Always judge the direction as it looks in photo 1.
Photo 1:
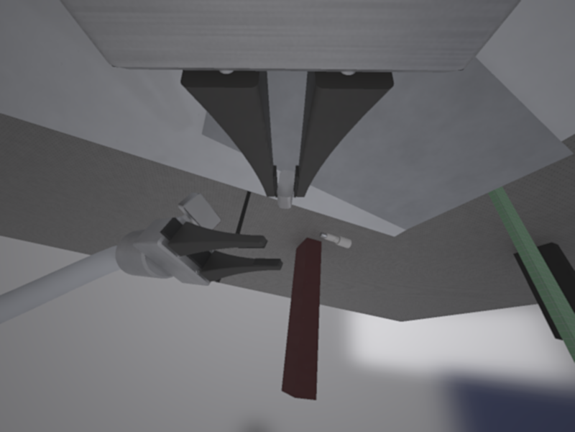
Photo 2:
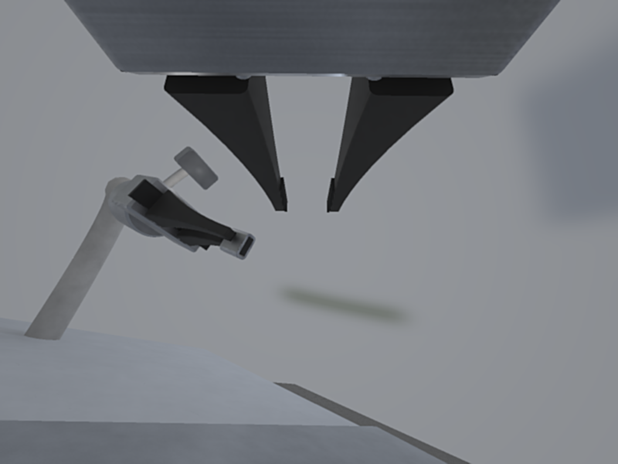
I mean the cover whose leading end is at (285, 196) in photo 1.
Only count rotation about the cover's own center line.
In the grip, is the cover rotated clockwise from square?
yes
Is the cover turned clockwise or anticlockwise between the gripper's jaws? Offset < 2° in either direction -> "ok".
clockwise
